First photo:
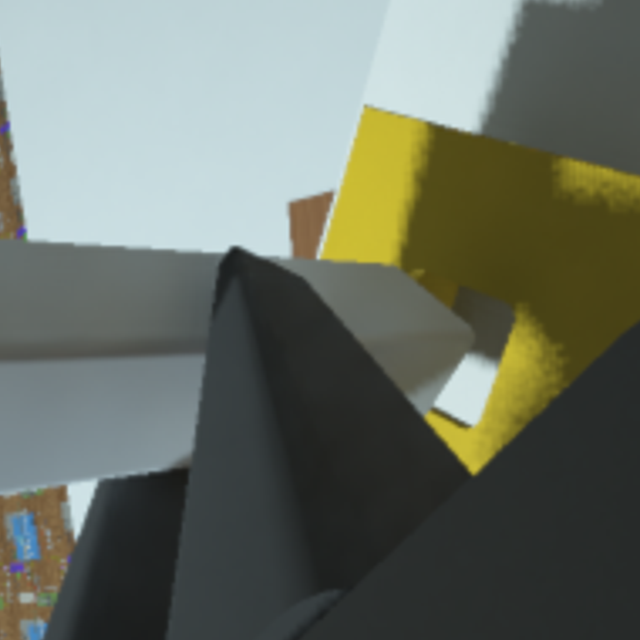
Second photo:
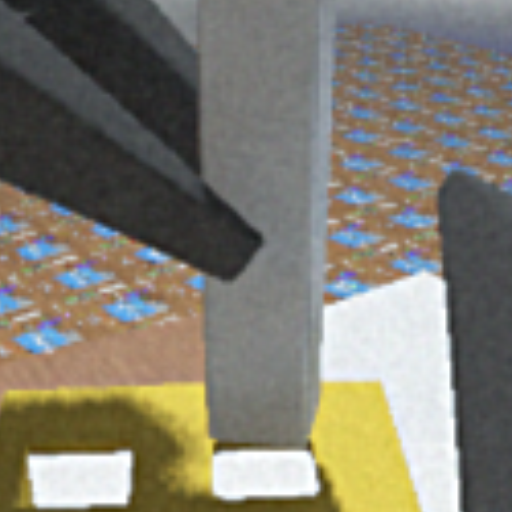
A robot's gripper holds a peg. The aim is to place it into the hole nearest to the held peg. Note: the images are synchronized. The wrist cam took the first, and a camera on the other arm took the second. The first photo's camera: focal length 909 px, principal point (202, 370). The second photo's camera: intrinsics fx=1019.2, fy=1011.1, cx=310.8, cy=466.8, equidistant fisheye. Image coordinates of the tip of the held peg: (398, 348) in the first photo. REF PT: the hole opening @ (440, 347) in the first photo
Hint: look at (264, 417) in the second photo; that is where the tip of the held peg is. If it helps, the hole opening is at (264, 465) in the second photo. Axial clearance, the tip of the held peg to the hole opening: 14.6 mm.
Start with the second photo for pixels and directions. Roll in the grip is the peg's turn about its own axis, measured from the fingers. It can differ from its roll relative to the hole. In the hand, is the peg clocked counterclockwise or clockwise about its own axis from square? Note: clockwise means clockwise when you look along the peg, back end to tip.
Counterclockwise
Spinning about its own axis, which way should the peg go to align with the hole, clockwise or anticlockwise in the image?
It should go anticlockwise.
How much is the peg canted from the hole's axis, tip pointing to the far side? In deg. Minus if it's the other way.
0
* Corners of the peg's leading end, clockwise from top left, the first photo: (387, 258), (480, 334), (410, 438), (328, 360)
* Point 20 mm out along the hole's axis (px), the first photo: (381, 350)
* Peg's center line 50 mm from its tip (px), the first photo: (207, 356)
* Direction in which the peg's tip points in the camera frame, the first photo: [0.73, -0.04, 0.68]
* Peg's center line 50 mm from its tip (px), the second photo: (266, 228)
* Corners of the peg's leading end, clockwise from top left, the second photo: (227, 387), (321, 397), (305, 450), (204, 438)
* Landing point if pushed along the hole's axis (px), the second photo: (264, 465)
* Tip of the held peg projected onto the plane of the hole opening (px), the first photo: (441, 346)
